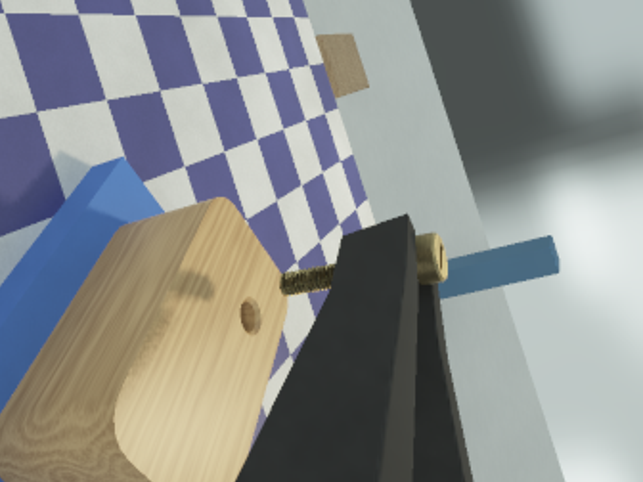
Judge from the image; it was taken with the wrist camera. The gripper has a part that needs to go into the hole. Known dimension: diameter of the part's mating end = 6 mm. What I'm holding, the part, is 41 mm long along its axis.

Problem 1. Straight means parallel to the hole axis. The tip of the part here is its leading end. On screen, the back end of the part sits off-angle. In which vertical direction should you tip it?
Up
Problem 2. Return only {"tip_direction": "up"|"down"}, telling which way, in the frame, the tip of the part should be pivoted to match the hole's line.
{"tip_direction": "down"}
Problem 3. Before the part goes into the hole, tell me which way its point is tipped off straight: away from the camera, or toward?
Toward
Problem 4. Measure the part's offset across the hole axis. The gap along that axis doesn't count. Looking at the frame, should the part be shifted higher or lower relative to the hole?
Lower
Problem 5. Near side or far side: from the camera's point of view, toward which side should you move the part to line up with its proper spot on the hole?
Far side
